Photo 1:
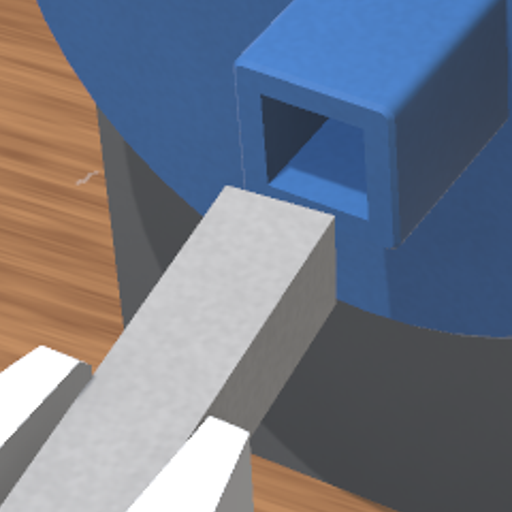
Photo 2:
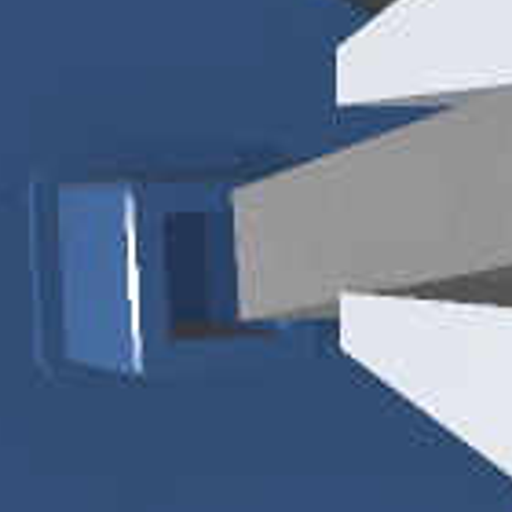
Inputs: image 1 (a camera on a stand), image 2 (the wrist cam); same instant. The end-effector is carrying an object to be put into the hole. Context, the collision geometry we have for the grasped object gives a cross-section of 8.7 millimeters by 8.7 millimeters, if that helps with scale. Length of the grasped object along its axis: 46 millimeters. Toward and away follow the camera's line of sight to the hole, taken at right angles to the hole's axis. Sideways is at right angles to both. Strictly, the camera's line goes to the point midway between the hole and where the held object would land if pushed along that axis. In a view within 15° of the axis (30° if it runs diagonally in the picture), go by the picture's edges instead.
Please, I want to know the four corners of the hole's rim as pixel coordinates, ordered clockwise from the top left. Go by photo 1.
(260, 94), (363, 129), (368, 220), (267, 185)

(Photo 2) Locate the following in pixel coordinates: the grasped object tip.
(297, 254)

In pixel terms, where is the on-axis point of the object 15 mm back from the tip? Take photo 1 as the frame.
(194, 375)

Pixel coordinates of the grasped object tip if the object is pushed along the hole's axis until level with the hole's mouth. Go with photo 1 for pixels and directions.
(332, 187)

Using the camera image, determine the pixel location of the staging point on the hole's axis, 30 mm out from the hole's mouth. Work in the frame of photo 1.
(91, 403)

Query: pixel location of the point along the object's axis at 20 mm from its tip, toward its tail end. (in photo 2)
(427, 219)

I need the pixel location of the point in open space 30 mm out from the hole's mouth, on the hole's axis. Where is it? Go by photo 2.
(413, 289)

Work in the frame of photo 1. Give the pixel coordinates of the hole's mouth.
(314, 157)

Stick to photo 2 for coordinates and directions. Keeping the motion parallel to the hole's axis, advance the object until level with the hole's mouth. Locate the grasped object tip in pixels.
(257, 252)

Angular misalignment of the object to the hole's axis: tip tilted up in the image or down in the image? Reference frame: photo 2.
down

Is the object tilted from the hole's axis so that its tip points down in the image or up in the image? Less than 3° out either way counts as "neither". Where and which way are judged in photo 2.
down

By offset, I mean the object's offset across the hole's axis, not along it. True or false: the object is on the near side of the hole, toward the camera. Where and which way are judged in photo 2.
False

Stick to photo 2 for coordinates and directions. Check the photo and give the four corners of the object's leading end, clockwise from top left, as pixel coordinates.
(232, 190), (354, 189), (363, 317), (240, 320)

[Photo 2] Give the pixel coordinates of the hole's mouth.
(226, 273)

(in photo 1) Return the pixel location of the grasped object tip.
(281, 244)

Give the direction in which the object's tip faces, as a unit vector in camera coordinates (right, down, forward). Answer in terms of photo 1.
[0.40, -0.62, 0.68]

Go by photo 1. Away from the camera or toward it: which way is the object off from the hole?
away

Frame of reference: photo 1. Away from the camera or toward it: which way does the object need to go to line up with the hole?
toward
